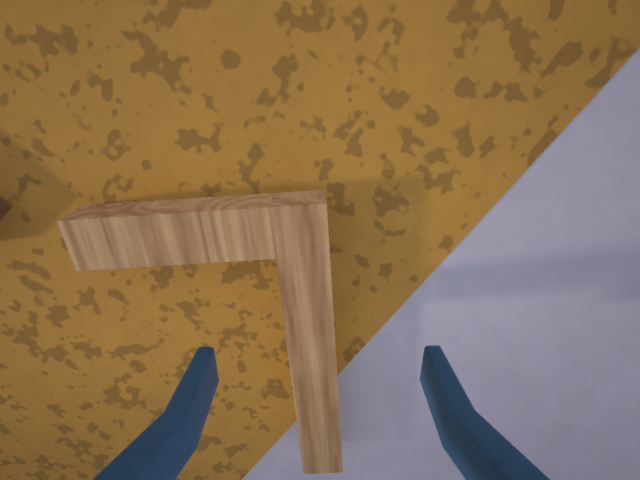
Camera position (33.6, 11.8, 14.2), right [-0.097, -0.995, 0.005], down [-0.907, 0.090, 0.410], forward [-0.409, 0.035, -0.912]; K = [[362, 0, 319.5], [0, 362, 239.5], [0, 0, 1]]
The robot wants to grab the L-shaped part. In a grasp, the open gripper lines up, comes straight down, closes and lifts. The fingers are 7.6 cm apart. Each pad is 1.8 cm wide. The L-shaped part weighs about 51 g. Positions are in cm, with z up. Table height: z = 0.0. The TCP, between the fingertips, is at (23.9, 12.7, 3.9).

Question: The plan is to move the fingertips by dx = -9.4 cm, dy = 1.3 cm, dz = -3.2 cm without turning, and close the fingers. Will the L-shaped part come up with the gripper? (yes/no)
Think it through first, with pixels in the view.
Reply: Open fingertips: (243, 454) and (380, 453)
Their height above the table: 0.7 cm
Way in: clear.
The fingers overlap it by 1.1 cm from their tips.
Width at the pads: 2.0 cm
Once gripped, the pads press on it head-on.
Weight: about 51 g
Center of mass: (271, 314), 9.6 cm horizontally from the middle of where it's gripped
The pads can hold that.
Answer: yes

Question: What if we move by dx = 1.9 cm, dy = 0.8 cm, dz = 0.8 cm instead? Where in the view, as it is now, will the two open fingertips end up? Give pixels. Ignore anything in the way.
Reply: (174, 340) and (403, 339)

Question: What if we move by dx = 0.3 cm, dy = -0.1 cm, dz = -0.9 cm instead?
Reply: (223, 342) and (418, 341)
